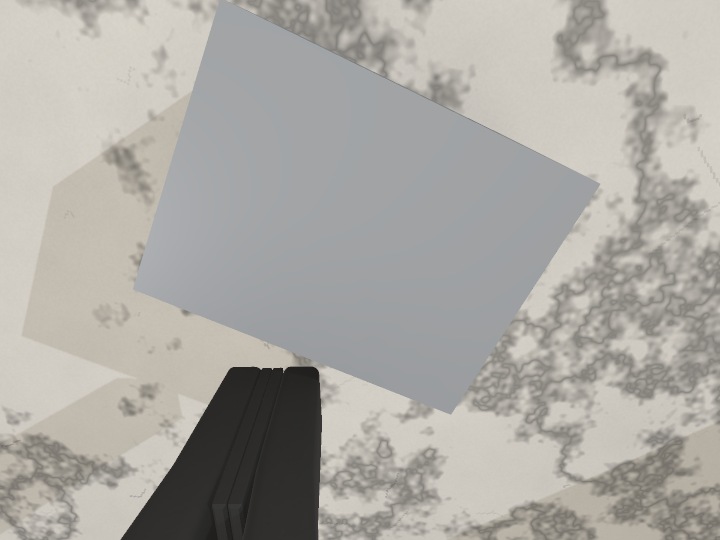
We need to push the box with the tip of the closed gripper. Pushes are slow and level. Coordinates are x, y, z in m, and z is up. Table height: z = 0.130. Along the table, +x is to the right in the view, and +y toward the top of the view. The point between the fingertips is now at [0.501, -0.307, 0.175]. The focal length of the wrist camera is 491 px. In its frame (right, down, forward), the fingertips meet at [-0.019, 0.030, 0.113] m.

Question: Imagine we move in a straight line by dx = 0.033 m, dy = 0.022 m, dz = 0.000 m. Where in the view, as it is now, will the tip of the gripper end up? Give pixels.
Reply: [422, 313]

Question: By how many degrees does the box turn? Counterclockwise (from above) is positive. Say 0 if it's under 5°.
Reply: 33
